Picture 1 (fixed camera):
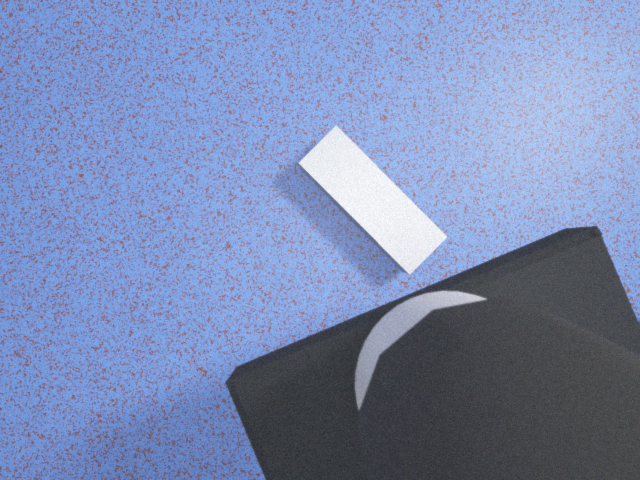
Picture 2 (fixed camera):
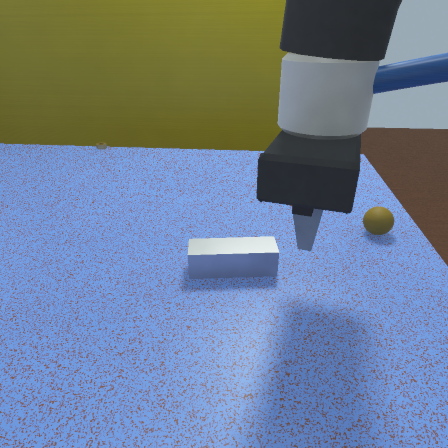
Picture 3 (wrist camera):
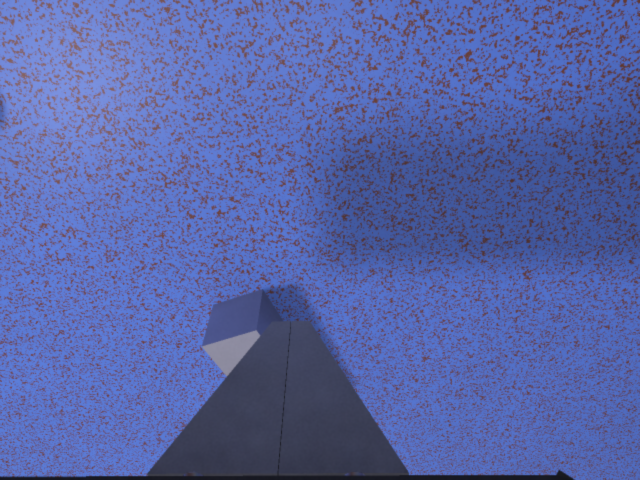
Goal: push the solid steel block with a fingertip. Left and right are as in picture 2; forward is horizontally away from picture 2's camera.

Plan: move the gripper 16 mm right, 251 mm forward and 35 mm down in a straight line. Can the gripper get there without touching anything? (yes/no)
yes
